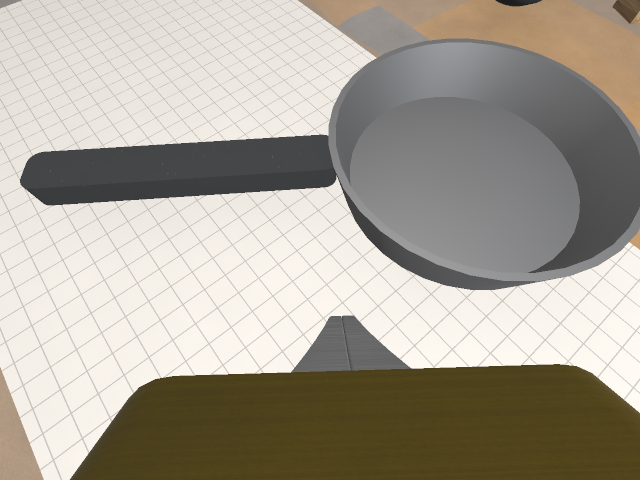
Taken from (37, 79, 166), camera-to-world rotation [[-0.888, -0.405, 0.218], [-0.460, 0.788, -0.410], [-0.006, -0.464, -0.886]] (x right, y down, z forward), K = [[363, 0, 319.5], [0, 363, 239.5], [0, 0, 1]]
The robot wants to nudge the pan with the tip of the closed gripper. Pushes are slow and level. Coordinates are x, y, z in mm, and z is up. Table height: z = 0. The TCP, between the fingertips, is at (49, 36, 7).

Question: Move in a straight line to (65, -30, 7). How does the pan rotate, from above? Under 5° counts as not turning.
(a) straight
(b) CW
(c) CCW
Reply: b

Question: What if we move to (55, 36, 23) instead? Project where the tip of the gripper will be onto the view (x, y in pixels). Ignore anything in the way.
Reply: (330, 302)
